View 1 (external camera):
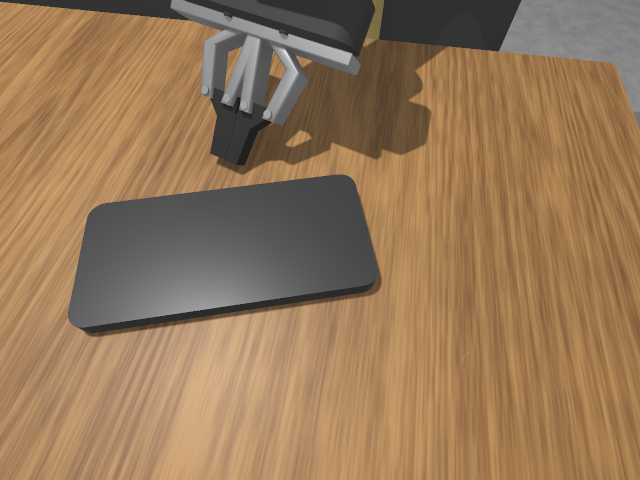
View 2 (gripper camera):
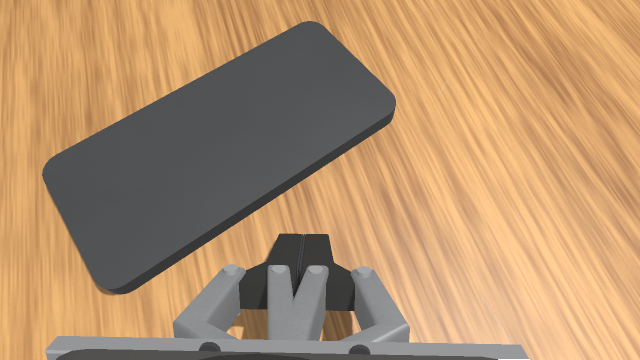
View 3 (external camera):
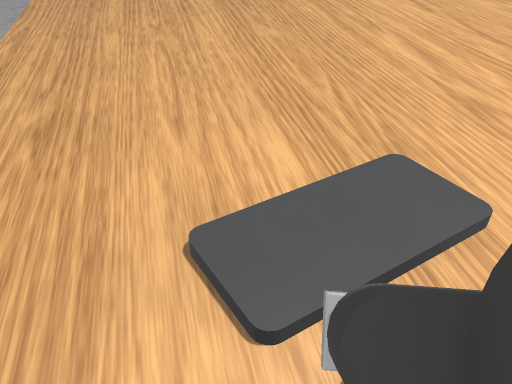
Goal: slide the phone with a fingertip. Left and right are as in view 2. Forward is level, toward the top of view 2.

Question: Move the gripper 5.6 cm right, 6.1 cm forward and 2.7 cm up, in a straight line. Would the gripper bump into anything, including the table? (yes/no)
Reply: no

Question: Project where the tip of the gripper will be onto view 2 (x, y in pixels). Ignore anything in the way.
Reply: [444, 72]
